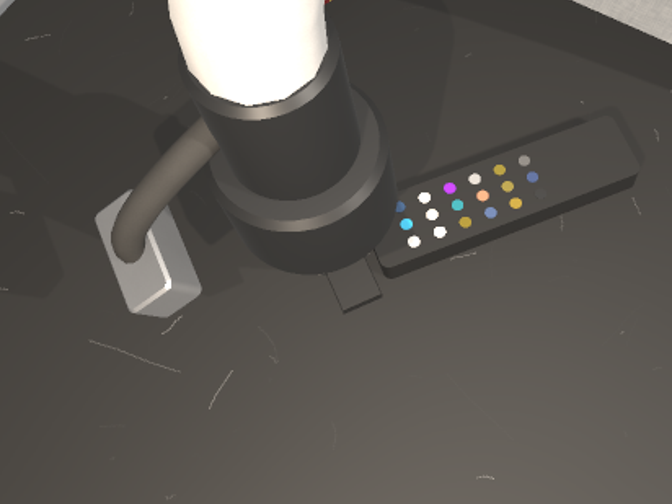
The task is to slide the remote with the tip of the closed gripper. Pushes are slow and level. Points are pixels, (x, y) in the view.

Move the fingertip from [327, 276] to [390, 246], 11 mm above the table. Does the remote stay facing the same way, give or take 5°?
Yes.
